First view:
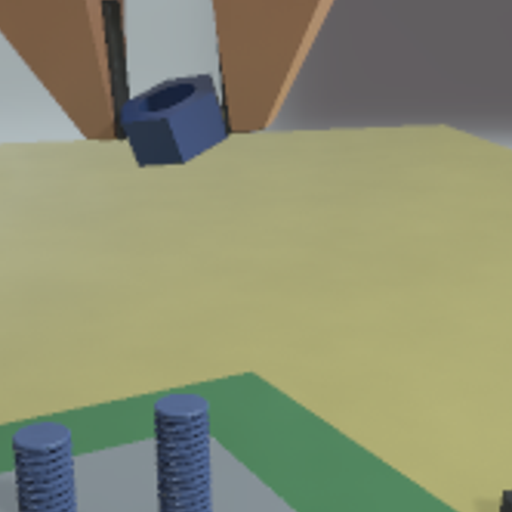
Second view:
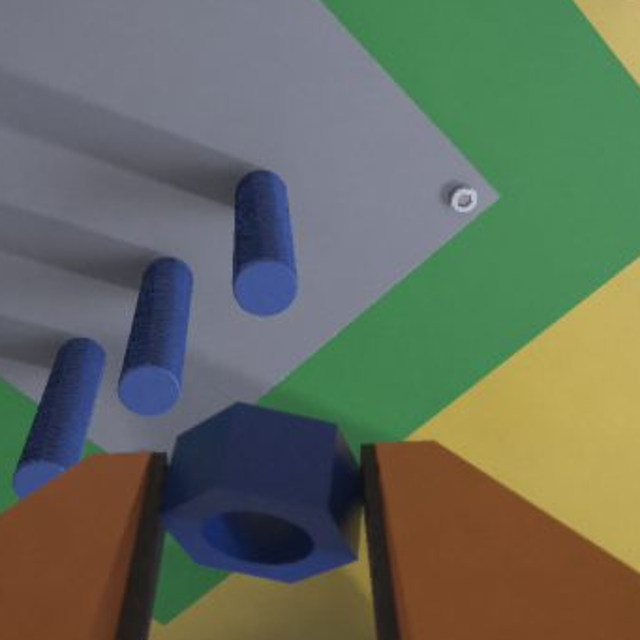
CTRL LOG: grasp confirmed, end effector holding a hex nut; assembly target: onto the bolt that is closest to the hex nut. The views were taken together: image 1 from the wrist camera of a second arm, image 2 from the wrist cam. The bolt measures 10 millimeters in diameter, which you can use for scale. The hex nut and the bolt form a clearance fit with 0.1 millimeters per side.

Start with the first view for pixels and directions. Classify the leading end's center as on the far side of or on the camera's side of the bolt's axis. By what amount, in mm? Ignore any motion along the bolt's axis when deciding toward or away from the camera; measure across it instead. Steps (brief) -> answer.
The first view: leading end at [183, 142], bolt at [180, 403]
The second view: leading end at [272, 454], bolt at [265, 289]
Let g be the gap along the axis, d the offset away from the first view's camera, and s the offset to the right in the first view
s ≈ 2.3 mm
In the first view it looks 44.1 mm out along the axis: 0.92 g + 0.4 d = 44.1
In the second view it looks 15.8 mm out along the axis: 0.49 g - 0.83 d - 0.28 s = 15.8
Solving: g = 45.0 mm, d = 6.8 mm
Answer: 6.8 mm to the far side
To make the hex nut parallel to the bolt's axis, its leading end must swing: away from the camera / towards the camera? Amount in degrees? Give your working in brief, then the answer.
If it were straight, the hex nut would be seen about 83° from end-on
It's seen about 68° from end-on
Its rear end leans 83 - 68 = 15° towards the camera, so its leading end points away from the camera
Answer: 15 deg towards
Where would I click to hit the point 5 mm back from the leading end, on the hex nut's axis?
[173, 116]
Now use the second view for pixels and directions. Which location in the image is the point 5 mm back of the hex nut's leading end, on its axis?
[263, 502]
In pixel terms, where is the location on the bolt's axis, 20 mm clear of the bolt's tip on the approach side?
[268, 366]
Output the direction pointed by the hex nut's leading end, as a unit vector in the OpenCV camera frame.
[0.12, -0.70, 0.71]
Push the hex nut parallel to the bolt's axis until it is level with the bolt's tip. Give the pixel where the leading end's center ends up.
[263, 246]
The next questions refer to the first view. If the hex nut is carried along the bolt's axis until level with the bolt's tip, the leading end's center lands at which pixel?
[192, 388]
